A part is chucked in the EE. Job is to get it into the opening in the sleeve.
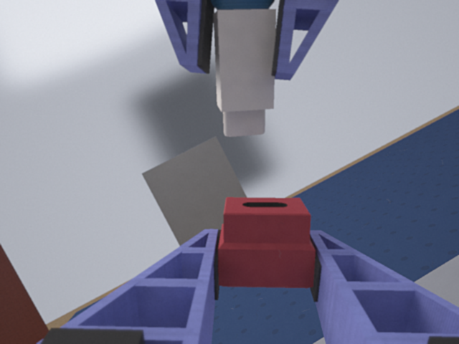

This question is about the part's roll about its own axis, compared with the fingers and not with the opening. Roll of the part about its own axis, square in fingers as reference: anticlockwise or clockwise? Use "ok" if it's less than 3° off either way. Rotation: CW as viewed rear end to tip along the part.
anticlockwise
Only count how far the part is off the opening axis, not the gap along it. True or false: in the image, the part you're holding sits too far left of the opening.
True
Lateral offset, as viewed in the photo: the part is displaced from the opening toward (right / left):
Left
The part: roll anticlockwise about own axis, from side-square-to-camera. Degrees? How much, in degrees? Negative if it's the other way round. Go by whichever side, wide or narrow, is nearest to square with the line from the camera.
11
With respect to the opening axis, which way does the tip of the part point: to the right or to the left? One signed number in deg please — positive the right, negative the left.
1
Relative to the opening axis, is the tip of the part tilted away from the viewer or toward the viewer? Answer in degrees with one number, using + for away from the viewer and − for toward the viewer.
10
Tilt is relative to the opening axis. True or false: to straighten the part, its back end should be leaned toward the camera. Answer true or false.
false
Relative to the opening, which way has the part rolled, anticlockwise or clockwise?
anticlockwise
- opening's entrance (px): (264, 204)
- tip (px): (244, 134)
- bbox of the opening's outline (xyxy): [242, 202, 287, 207]
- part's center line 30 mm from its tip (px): (243, 25)
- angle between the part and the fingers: 15°
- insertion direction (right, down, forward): [0.00, 0.98, 0.21]
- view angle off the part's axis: 74°
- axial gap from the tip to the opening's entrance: 22.4 mm
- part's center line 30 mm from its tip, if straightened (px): (245, 28)
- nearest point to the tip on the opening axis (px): (266, 134)
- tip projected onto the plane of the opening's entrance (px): (244, 204)
